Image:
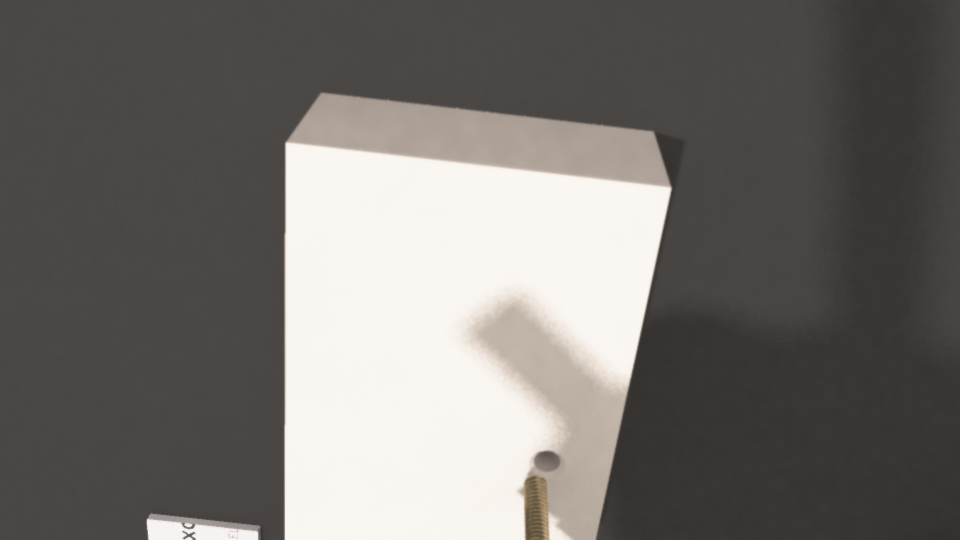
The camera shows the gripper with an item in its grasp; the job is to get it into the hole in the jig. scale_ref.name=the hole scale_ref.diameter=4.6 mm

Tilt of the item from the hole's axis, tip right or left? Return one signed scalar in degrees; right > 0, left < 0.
-2
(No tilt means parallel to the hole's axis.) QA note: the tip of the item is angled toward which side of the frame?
Left
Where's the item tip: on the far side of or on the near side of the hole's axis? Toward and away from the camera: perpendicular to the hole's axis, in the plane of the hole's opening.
Far side
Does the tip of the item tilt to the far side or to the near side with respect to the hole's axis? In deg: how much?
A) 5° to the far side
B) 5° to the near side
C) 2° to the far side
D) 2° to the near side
D
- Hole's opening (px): (547, 464)
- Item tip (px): (535, 482)
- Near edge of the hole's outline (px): (547, 453)
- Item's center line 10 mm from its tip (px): (536, 526)
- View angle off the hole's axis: 40°
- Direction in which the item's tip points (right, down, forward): [0.03, -0.50, 0.87]
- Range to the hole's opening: 16.2 cm
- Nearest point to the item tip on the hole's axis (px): (547, 471)
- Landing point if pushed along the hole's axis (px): (535, 475)
